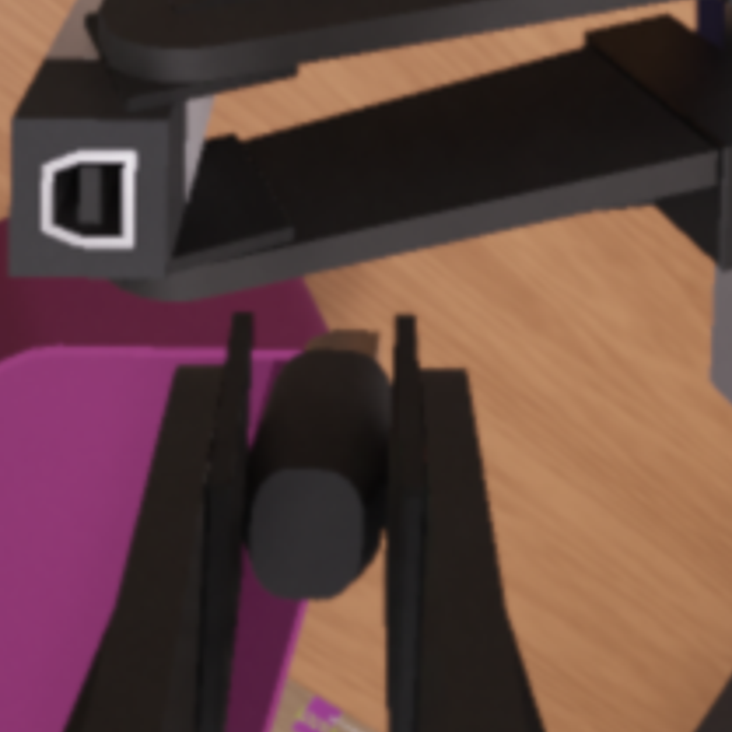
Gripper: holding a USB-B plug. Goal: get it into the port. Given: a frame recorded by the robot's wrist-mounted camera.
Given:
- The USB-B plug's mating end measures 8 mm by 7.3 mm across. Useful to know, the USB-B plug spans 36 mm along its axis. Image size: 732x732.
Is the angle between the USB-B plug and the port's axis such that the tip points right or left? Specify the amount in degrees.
Right, 6°

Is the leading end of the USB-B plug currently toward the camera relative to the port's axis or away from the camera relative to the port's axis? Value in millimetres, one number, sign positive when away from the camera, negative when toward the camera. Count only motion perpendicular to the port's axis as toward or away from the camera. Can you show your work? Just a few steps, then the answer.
Tip at (342, 373), port at (88, 198)
Gap along the axis ≈ 9.6 mm
Pushed straight in, it lands at (346, 308)
Its miss has a component of 54.5 px away from the camera
Scale that way ≈ 8.97 px/mm
Offset = 54.5 / 8.97 = 6.1 mm
So: 6.1

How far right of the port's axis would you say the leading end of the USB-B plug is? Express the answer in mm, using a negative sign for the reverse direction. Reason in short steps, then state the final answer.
Tip at (342, 373), port at (88, 198)
Gap along the axis ≈ 9.6 mm
Pushed straight in, it lands at (346, 308)
Its miss has a component of 276.1 px right
Scale that way ≈ 9.28 px/mm
Offset = 276.1 / 9.28 = 29.8 mm
So: 29.8

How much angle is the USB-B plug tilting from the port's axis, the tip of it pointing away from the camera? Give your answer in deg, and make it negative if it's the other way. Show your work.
If it were straight, the USB-B plug would be seen about 37° from end-on
It's seen about 17° from end-on
Its rear end leans 37 - 17 = 20° toward the camera, so its tip points away from the camera
So: 20

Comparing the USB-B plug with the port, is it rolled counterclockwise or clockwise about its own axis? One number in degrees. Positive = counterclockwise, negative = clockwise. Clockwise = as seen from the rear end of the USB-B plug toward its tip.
-1
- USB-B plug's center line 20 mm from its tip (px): (324, 452)
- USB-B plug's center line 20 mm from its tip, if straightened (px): (331, 544)
